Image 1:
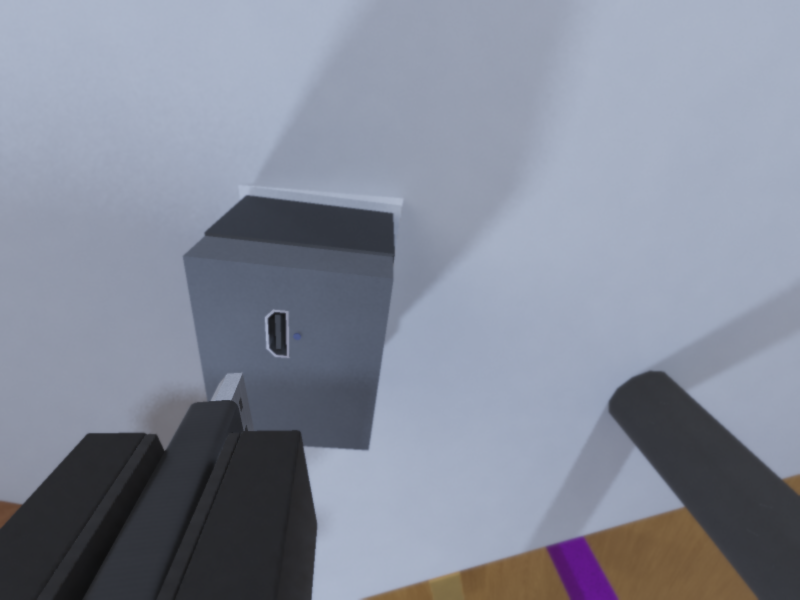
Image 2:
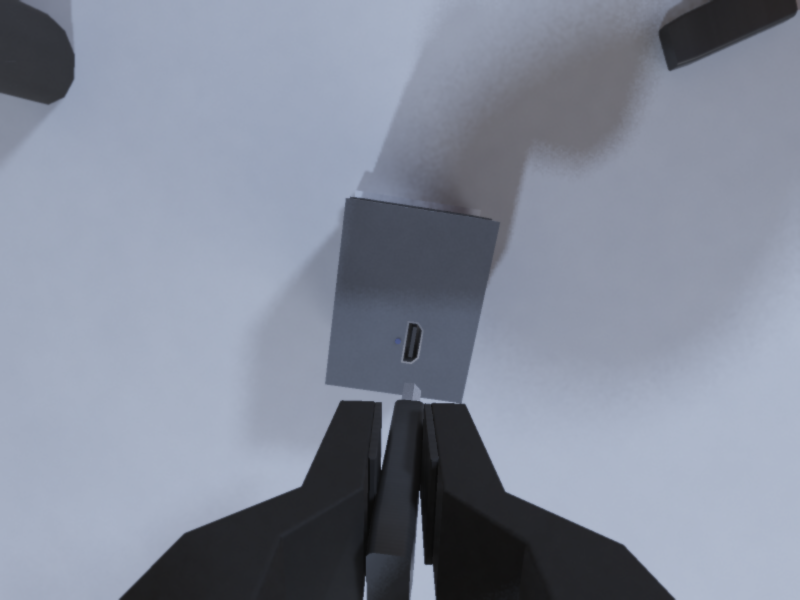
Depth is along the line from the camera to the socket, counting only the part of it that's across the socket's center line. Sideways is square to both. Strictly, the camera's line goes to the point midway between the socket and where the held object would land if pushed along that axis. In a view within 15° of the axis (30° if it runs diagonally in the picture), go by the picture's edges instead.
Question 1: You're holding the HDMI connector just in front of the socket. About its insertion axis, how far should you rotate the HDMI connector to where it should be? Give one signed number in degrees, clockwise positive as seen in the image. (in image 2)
+7°
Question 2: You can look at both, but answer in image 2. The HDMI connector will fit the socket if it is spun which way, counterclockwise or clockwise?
clockwise
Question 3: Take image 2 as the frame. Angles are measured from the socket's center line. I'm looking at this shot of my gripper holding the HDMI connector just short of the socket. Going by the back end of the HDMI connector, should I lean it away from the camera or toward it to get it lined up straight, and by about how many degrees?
Toward the camera, 6°
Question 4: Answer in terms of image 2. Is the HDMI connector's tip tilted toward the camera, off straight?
Yes.
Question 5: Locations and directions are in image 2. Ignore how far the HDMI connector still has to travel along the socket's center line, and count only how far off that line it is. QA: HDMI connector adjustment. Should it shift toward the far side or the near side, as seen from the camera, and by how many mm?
Near side, 6 mm
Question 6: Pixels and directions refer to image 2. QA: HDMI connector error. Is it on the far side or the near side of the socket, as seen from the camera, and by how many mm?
Far side, 6 mm
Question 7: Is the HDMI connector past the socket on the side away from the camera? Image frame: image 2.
Yes
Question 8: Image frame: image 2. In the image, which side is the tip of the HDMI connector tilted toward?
Right
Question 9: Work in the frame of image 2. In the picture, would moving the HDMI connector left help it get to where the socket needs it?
No
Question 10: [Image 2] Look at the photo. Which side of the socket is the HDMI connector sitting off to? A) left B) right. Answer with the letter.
A
